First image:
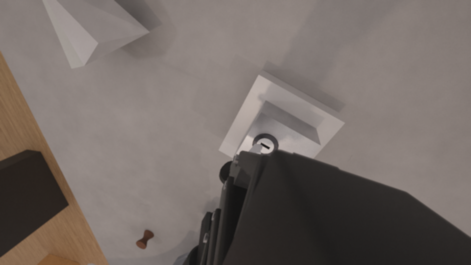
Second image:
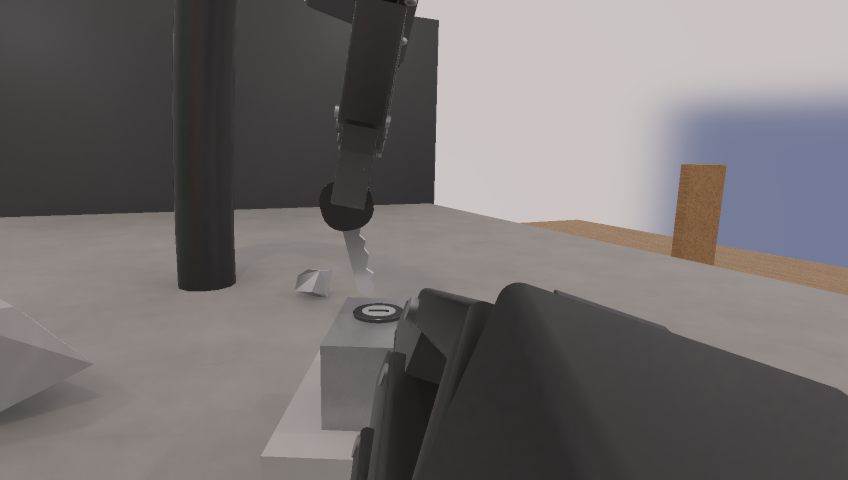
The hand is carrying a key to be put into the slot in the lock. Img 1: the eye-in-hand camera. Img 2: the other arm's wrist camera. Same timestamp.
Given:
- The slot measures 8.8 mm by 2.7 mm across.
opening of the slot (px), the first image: x=265, y=146
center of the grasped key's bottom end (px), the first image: x=260, y=145
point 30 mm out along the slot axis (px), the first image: x=260, y=166
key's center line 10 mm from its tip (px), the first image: x=255, y=151
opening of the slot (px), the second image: x=378, y=310
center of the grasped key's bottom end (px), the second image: x=369, y=294
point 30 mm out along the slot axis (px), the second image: x=379, y=241
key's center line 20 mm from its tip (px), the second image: x=358, y=251
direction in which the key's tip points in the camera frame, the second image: [0.20, 0.93, 0.30]
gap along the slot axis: 6.6 mm
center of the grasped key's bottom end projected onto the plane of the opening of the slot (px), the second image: x=368, y=308
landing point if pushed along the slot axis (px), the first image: x=261, y=141
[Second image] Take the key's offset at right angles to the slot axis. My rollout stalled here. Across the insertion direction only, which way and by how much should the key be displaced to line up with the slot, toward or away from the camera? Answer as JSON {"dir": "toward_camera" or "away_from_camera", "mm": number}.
{"dir": "toward_camera", "mm": 2.3}
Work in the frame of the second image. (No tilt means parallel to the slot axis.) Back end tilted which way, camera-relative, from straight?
Toward the camera.
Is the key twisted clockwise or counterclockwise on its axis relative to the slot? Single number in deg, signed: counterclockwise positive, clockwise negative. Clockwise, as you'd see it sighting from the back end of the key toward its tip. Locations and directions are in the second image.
9
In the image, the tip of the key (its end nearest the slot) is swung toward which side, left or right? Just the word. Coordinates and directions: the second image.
right
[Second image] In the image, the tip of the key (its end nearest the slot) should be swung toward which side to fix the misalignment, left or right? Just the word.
left
